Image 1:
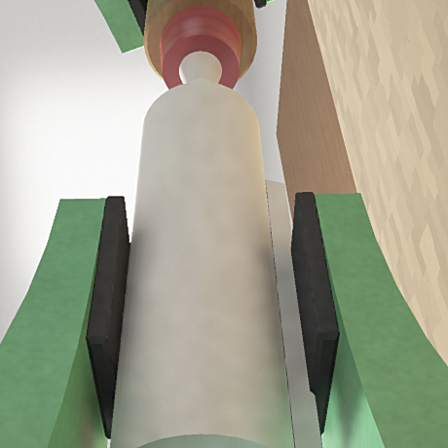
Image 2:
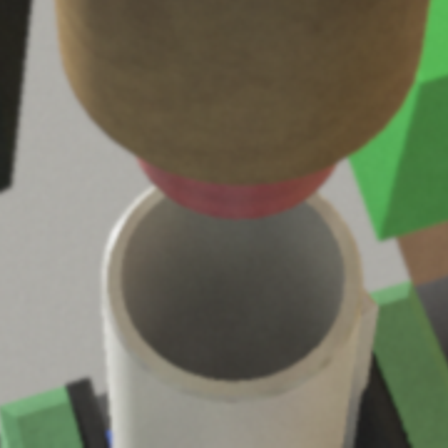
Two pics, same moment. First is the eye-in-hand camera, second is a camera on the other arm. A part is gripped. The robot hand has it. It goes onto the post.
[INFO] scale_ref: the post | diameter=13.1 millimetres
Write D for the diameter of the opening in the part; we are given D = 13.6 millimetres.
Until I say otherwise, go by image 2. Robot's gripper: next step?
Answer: It's lined up and straight, so guide it straight on.
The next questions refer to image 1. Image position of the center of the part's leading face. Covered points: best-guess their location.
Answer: (200, 132)
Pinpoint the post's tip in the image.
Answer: (200, 89)
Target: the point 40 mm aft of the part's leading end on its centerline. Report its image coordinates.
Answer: (201, 364)
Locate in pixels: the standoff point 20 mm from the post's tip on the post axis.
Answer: (201, 170)
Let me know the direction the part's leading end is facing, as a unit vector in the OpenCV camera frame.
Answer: [-0.01, -0.69, 0.73]
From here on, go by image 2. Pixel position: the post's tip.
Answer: (236, 176)
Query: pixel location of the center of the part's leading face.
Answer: (233, 274)
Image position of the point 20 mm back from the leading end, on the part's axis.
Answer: (228, 416)
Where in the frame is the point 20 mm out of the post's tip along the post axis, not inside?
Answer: (231, 339)
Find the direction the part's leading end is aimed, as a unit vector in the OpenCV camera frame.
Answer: [0.02, -0.68, -0.73]
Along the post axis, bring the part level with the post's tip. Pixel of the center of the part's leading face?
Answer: (236, 176)
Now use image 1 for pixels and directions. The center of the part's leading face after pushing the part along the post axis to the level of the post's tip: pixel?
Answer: (200, 89)
